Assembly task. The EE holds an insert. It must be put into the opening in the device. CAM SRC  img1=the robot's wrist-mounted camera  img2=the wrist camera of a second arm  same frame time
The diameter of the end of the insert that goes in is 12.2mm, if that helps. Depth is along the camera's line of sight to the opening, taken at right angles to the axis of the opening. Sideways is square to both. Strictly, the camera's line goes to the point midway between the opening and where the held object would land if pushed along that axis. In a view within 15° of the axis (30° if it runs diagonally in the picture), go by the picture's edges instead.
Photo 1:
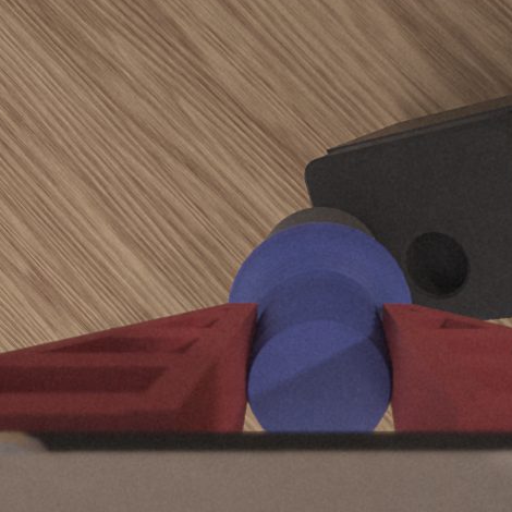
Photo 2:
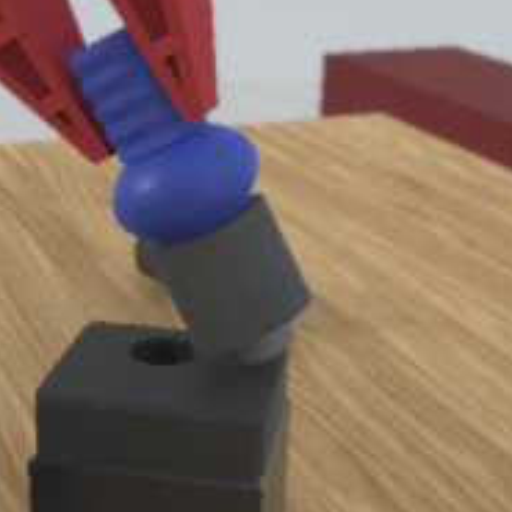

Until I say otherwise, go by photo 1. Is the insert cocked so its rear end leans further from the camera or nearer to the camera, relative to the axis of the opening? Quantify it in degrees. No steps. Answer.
26° nearer

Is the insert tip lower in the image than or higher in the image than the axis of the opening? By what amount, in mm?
14.3 mm higher

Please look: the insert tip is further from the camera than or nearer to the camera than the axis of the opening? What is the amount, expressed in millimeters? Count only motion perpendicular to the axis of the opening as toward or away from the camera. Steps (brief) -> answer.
Photo 1: tip at x=320, y=260, opening at x=434, y=264
Photo 2: tip at x=268, y=349, opening at x=163, y=350
Let g be the gap along the axis, d the offset away from photo 1's camera, and s the offset downward in photo 1
s ≈ -14.3 mm
In photo 1 it looks 16.4 mm out along the axis: 0.46 g + 0.88 d + 0.09 s = 16.4
In photo 2 it looks 0.3 mm out along the axis: 0.91 g + 0.08 d + 0.4 s = 0.3
Solving: g = 5.1 mm, d = 17.4 mm
So: 17.4 mm further
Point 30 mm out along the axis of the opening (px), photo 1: x=371, y=322
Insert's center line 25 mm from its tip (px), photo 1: x=320, y=295
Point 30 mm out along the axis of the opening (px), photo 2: x=163, y=205
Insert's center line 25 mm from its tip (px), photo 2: x=210, y=233
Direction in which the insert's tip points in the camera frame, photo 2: [0.44, 0.85, 0.28]
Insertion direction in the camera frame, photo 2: [-0.02, 0.90, 0.44]
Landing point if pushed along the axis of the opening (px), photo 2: x=267, y=373
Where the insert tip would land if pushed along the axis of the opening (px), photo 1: x=331, y=253

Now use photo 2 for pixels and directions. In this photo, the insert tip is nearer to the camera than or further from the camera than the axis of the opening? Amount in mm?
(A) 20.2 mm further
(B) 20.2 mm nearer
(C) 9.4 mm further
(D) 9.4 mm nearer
D
